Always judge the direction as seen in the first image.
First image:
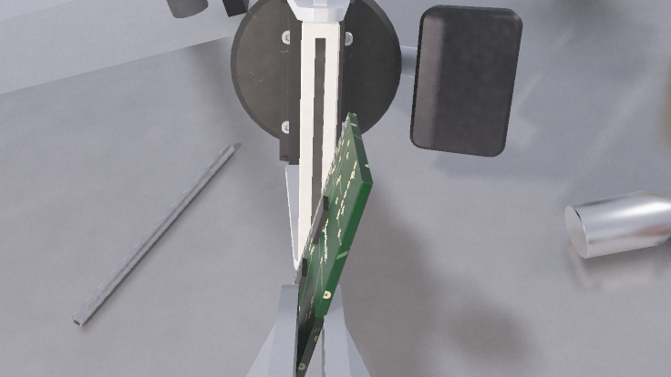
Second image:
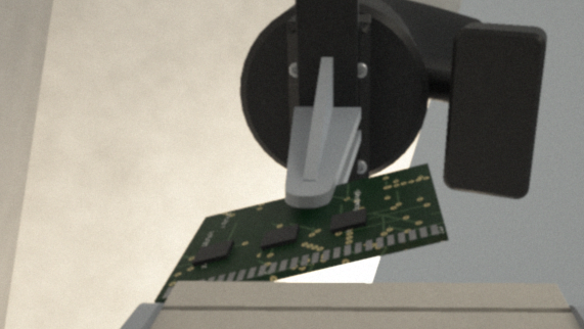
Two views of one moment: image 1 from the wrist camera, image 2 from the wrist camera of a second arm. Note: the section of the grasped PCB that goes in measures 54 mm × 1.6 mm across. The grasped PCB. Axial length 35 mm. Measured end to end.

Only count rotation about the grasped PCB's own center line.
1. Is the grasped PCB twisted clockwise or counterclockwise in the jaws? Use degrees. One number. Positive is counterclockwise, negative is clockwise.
-15
